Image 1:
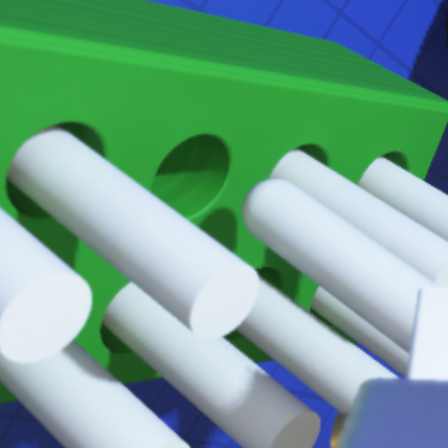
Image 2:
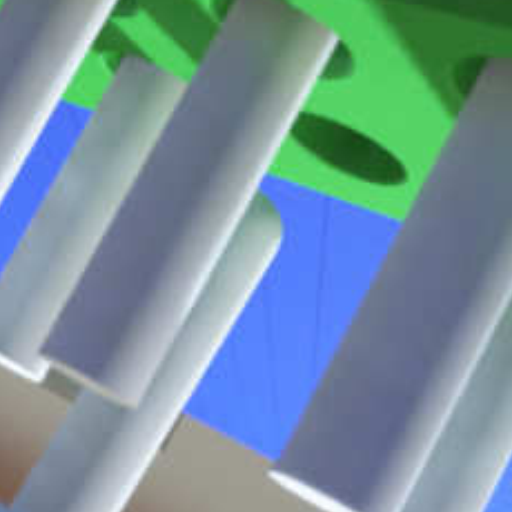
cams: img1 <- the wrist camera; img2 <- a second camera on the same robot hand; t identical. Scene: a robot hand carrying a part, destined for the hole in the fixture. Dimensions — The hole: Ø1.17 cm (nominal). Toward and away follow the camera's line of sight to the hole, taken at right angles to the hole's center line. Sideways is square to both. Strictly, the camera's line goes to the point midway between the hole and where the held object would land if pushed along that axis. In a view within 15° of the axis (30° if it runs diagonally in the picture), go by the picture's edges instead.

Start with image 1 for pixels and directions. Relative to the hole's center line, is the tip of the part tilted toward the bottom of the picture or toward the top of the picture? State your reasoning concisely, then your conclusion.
Tip at [254, 195]
20 mm back along its center line: [364, 275]
If it were straight, that would be at [363, 269]
The difference has a component of 4.7 px toward the bottom of the picture
At about 8.66 px/mm, that's 4.7 / 8.66 = 0.5 mm
Its rear end leans asin(0.5 / 20) = 1° that way, so its tip points toward the top of the picture
Final answer: up
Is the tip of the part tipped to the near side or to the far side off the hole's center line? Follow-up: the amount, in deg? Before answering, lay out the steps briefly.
Tip at [254, 195]
20 mm back along its center line: [364, 275]
If it were straight, that would be at [363, 269]
The difference has a component of 4.0 px to the far side
At about 4.58 px/mm, that's 4.0 / 4.58 = 0.9 mm
Its rear end leans asin(0.9 / 20) = 3° that way, so its tip points to the near side
Final answer: near side, 3°
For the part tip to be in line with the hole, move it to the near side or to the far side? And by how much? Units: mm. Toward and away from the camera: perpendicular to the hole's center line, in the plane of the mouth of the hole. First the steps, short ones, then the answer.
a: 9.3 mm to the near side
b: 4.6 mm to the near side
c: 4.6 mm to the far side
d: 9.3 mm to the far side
Image 1: tip at [254, 195], hole at [193, 178]
Image 2: tip at [258, 191], hole at [340, 148]
Let g be the gap along the axis, d the offset away from image 1's camera, and s the offset downward in image 1
s ≈ -2.5 mm
In image 1 it looks 7.5 mm out along the axis: 0.73 g + 0.68 d + 0.01 s = 7.5
In image 2 it looks -4.5 mm across the axis (right is positive): -1.0 d - 0.02 s = -4.5
Solving: g = 6.1 mm, d = 4.6 mm
Final answer: b
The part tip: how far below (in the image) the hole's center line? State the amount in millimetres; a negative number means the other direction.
-2.5
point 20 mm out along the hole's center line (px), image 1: [298, 251]
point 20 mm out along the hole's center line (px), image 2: [231, 351]
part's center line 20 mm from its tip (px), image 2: [140, 384]
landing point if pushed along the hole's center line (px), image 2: [289, 134]
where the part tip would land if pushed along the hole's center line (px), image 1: [224, 175]
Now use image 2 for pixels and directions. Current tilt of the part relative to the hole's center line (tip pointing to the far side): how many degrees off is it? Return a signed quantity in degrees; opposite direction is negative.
+1
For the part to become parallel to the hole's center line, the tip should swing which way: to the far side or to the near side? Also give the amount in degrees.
near side, 1°
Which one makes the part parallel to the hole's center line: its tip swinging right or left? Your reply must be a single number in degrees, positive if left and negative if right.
+3
